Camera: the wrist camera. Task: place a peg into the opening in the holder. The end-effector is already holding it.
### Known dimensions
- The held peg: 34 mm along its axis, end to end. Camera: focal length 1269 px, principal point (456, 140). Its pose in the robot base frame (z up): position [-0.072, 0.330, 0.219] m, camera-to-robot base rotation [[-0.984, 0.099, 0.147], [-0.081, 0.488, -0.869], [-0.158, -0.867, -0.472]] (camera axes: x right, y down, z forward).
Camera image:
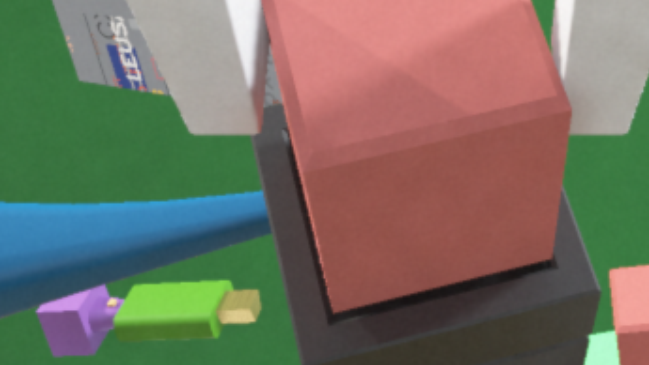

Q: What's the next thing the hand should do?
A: It's lined up and straight, so push it straight in.
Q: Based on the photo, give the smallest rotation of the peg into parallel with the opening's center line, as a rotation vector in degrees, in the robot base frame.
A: [0, 0, 0]
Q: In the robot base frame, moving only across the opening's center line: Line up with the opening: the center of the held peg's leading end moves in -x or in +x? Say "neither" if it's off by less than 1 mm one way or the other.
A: neither
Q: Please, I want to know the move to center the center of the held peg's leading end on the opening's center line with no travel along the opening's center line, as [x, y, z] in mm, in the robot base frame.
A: [0.1, 0.1, 0.0]
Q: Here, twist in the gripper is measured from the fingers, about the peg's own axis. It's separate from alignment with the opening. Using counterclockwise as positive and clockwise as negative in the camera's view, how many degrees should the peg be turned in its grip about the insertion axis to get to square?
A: -15°
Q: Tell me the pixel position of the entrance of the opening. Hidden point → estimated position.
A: (415, 196)
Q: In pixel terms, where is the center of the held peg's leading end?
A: (416, 194)
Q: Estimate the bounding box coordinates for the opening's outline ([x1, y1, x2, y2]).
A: [286, 84, 552, 321]
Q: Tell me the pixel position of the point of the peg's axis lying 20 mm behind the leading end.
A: (410, 104)
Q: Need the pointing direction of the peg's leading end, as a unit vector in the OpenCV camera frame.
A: [0.00, 0.52, 0.86]
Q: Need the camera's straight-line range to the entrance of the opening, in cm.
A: 15.2 cm
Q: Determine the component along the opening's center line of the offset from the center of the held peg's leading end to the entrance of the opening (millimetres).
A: 0.2
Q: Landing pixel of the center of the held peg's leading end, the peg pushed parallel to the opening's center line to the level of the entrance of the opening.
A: (416, 195)
